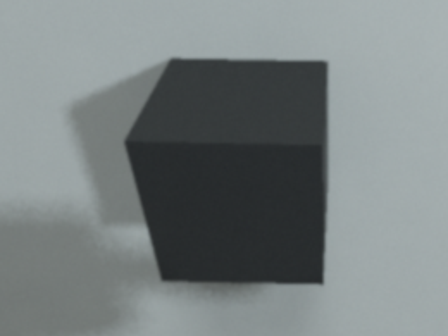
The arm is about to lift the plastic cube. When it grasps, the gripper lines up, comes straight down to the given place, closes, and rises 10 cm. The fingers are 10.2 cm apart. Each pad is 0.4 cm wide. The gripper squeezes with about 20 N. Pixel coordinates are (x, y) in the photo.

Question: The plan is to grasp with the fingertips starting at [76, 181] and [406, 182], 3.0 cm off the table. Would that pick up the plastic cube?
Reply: Yes.
